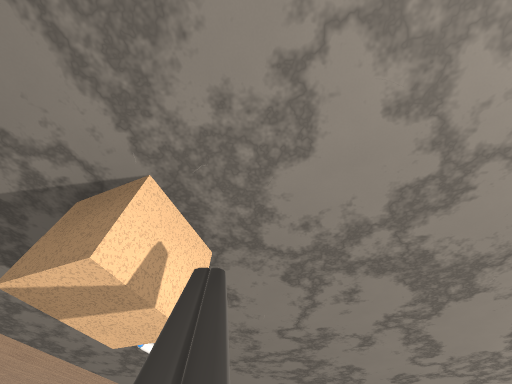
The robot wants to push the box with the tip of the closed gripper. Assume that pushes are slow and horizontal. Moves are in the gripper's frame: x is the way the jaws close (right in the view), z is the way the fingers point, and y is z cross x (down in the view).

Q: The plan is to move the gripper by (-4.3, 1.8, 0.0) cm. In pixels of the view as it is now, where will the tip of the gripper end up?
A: (130, 291)

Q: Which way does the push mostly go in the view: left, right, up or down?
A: left

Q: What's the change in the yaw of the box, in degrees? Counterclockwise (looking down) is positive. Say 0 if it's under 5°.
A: 0

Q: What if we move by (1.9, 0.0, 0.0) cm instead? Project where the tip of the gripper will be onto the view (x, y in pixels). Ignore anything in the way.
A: (253, 273)

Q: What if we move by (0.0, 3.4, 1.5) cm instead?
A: (222, 284)

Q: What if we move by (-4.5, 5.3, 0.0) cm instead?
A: (147, 323)

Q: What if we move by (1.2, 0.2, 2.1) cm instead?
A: (242, 239)
